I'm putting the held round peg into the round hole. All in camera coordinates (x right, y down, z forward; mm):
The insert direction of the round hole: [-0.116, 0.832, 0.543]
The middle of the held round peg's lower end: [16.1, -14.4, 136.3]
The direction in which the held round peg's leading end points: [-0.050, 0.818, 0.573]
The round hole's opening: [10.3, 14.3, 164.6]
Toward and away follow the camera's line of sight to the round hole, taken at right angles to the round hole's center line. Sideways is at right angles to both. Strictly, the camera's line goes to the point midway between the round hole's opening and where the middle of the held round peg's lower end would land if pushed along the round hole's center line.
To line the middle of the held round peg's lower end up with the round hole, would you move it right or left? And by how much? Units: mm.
left, 2.6 mm
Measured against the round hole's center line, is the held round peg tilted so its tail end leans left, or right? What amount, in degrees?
left, 3°
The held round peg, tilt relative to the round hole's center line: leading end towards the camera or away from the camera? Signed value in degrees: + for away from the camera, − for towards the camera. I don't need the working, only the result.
+3
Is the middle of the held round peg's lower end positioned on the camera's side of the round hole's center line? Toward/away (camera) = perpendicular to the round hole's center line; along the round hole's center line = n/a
yes
